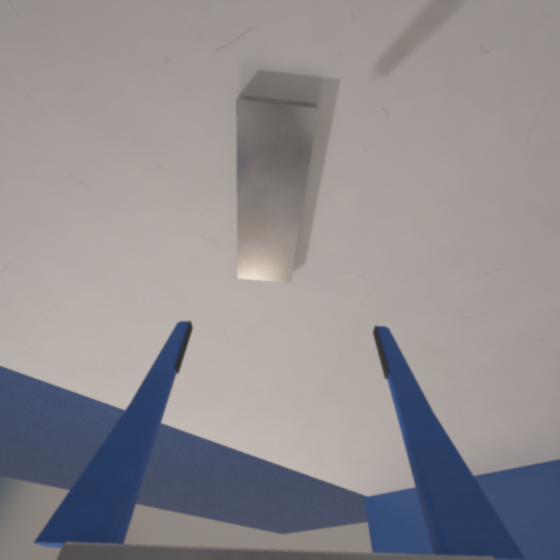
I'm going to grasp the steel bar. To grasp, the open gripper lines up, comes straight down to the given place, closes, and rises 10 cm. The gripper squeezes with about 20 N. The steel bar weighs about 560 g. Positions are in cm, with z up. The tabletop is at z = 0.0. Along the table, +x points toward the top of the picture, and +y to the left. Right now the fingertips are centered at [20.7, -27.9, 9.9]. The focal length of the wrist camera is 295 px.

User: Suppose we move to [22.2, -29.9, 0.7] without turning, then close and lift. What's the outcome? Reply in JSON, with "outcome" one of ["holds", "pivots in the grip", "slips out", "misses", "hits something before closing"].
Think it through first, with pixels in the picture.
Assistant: Open fingertips: [249, 209] and [380, 211]
Their height above the table: 0.7 cm
Way in: a finger hits the steel bar at [247, 208].
Answer: {"outcome": "hits something before closing"}

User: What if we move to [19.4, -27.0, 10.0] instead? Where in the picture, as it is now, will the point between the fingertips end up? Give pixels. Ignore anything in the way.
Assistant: [266, 343]

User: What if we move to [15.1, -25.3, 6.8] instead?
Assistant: [247, 342]

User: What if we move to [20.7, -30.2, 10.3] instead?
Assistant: [329, 333]

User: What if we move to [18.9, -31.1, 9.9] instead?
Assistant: [341, 348]

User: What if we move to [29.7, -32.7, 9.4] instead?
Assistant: [440, 131]

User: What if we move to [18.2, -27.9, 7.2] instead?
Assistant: [284, 319]

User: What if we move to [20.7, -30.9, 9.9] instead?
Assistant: [343, 327]

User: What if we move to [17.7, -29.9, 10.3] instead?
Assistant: [318, 366]
